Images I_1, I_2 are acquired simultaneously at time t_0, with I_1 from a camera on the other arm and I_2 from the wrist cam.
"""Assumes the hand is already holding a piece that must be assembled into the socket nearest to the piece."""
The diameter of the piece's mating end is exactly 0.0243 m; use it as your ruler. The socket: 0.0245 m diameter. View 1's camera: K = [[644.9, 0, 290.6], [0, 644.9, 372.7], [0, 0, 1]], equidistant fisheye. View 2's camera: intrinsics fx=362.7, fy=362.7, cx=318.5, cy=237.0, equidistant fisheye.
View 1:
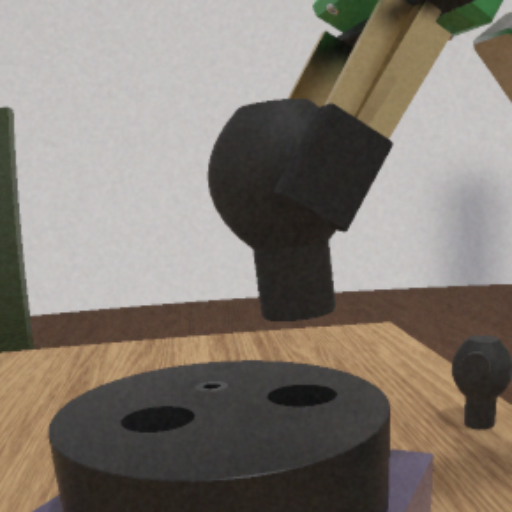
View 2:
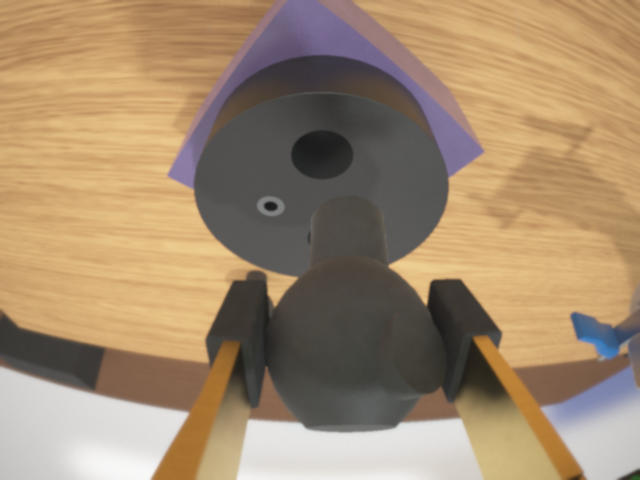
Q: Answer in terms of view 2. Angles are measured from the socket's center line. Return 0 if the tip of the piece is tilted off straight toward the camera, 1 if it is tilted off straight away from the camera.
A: 0

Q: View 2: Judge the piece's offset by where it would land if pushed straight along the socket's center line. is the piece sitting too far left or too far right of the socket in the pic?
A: too far right

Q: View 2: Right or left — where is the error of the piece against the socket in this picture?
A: Right

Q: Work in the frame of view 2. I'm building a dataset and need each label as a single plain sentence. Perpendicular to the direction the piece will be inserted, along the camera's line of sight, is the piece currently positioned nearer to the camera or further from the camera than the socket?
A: It is positioned further from the camera.

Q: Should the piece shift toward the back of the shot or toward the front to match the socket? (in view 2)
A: Toward the front
